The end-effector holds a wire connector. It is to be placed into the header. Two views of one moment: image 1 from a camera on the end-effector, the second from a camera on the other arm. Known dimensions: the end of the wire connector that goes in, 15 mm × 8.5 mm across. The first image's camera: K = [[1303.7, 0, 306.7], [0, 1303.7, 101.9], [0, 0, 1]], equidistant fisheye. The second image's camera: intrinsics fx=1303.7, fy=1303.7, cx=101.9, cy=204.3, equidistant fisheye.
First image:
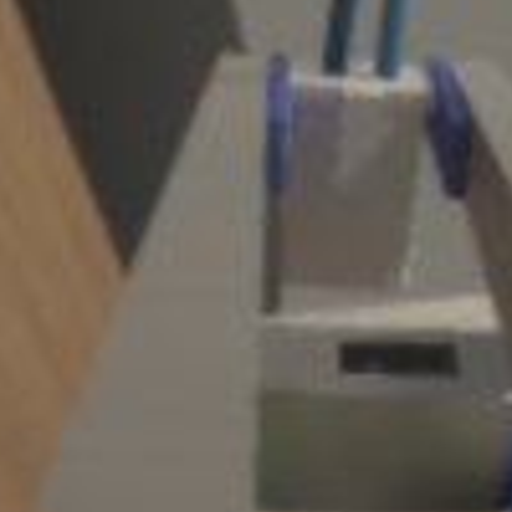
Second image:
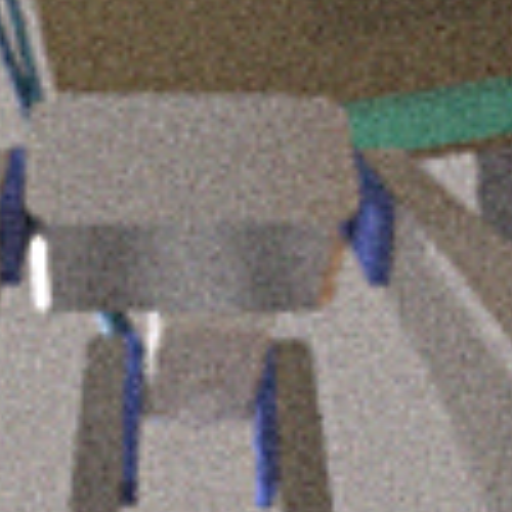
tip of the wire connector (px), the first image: [343, 274]
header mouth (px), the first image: [397, 357]
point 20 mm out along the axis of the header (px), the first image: [408, 211]
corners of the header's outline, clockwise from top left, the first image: [336, 339], [455, 342], [461, 376], [337, 373]
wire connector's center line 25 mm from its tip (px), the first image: [360, 77]
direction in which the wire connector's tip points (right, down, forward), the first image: [-0.07, 0.94, 0.32]
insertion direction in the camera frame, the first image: [-0.03, 0.95, 0.31]
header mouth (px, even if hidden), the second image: [160, 247]
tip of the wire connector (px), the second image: [214, 299]
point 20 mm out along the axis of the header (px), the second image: [155, 332]
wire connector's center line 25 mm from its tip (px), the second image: [196, 394]
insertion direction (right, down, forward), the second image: [0.00, -0.60, -0.80]
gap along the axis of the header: 11.5 mm
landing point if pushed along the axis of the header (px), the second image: [221, 248]
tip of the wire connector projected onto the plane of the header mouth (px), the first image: [339, 356]
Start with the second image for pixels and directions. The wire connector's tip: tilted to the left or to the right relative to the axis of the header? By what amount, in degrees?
right, 1.9°
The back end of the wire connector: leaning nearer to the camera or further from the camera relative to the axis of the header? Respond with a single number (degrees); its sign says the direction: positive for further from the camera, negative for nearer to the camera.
-0.9
